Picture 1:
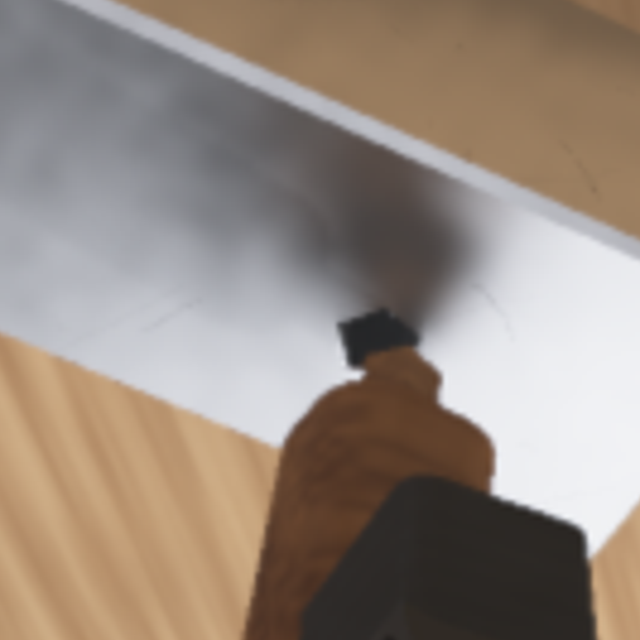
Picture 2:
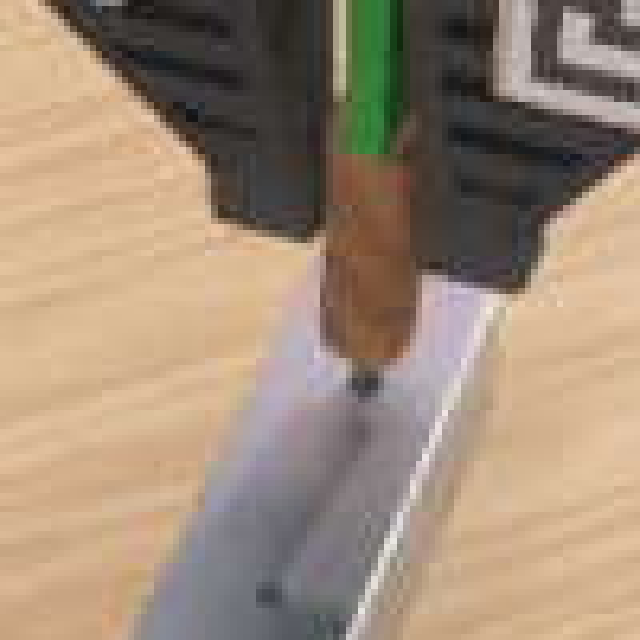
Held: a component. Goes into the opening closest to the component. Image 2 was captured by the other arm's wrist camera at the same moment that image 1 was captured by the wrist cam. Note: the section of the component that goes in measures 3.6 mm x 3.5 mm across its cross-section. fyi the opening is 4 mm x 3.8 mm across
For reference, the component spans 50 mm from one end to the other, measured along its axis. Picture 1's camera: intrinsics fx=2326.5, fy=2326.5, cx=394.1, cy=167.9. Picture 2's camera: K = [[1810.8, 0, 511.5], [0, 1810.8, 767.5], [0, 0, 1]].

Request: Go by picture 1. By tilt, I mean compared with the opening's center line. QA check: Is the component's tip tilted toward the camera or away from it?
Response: The tip is tilted 5° toward the camera.

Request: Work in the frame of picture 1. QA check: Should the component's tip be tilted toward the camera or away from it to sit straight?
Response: The tip should be tilted 5° away from the camera.

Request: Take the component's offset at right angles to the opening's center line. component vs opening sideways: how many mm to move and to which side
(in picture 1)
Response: 1 mm, left

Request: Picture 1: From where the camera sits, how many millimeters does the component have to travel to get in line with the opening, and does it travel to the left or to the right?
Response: 1 mm, to the left

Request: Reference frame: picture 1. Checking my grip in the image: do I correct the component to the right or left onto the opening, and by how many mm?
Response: Left, 1 mm
